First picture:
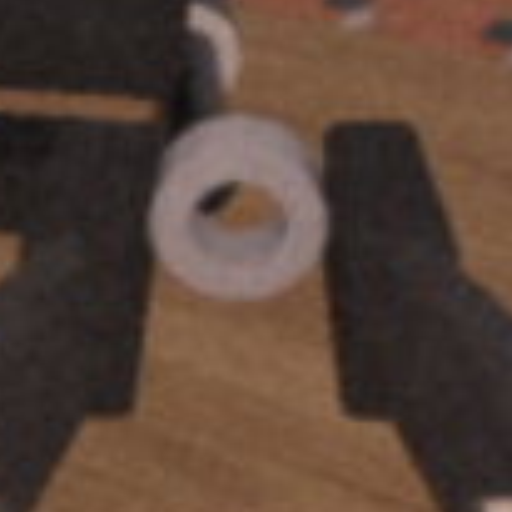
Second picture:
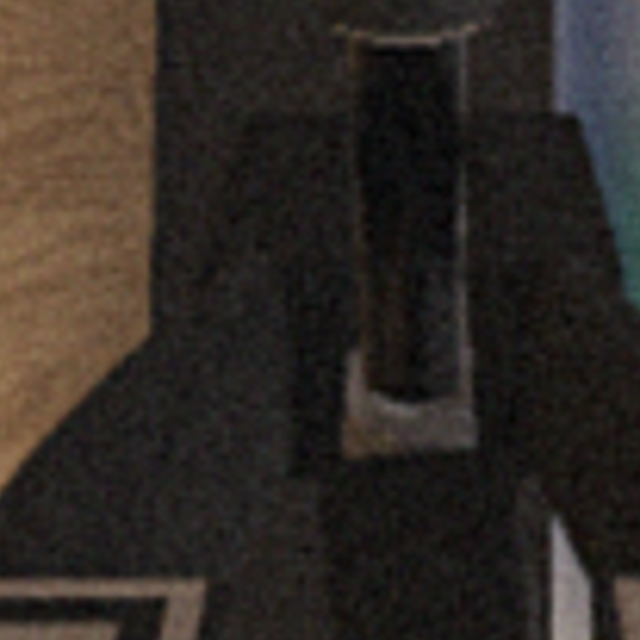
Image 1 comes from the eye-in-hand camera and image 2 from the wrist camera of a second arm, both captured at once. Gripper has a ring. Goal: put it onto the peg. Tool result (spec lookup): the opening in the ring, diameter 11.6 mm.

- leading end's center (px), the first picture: x=238, y=190
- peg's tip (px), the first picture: x=195, y=179
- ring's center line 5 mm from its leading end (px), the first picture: x=238, y=211
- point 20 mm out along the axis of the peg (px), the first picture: x=202, y=256
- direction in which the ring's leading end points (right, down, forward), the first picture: [0.00, -0.44, 0.90]
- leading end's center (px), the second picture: x=424, y=387
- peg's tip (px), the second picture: x=413, y=373
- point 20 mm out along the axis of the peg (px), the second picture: x=414, y=522
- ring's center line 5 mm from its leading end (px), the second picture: x=421, y=426
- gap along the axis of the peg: 5.6 mm
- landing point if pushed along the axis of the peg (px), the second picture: x=424, y=344
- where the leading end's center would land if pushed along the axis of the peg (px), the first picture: x=235, y=170
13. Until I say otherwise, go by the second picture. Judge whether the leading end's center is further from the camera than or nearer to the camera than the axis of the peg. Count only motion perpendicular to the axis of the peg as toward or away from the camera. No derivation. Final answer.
further
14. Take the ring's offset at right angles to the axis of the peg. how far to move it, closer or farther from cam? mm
closer, 5.0 mm
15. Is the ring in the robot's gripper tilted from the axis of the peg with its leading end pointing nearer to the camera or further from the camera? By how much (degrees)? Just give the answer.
further, 4 deg
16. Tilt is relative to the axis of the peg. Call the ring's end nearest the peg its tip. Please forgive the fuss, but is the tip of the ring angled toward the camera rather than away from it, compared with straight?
No
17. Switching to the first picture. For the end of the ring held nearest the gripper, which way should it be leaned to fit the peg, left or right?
right
